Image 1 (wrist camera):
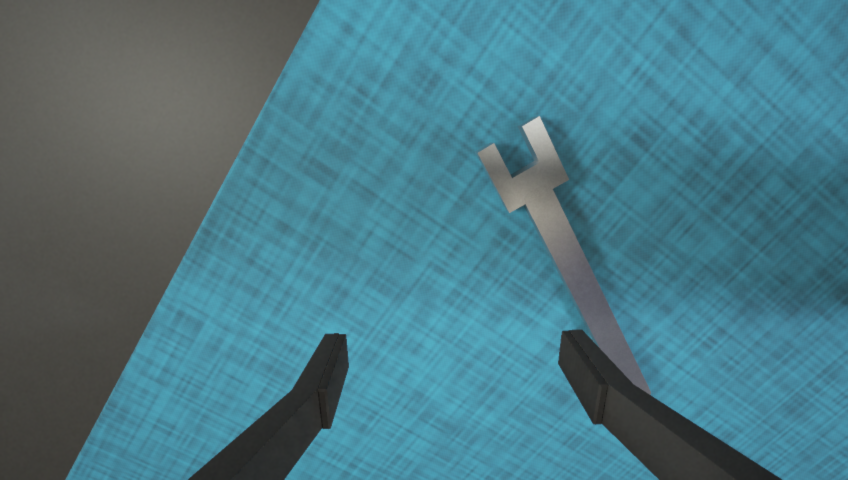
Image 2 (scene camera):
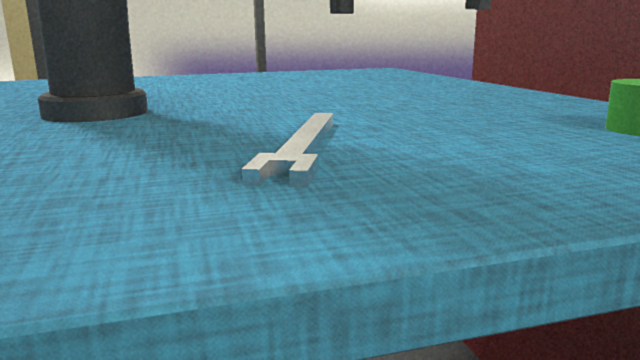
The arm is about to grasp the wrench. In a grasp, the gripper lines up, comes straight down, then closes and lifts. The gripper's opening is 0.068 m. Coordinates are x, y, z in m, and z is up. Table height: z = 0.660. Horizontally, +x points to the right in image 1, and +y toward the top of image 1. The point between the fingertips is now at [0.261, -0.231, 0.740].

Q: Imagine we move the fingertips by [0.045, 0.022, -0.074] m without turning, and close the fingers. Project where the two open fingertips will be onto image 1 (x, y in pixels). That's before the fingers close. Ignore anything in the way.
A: [464, 223] and [600, 221]

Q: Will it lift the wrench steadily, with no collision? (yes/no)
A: yes

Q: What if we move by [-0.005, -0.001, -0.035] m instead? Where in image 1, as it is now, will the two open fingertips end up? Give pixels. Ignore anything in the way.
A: [352, 302] and [515, 300]

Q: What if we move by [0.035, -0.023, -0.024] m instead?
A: [450, 364] and [617, 362]
